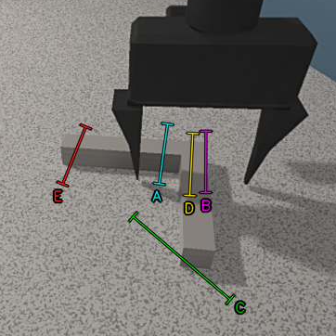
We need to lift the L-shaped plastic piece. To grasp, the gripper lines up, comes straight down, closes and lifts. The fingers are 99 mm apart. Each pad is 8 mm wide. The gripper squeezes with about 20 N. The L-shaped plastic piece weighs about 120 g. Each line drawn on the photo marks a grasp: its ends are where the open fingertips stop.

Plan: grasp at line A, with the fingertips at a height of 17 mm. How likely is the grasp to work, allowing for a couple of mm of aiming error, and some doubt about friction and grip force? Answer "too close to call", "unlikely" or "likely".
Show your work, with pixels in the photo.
Open fingertips: (159, 183) and (167, 124)
Way in: clear.
The fingers overlap it by 5 mm from their tips.
Width at the pads: 23 mm
Once gripped, the pads press on it head-on.
Weight: about 120 g
Center of mass: (157, 174), 31 mm horizontally from the middle of where it's gripped
The pads can hold that.
Answer: likely
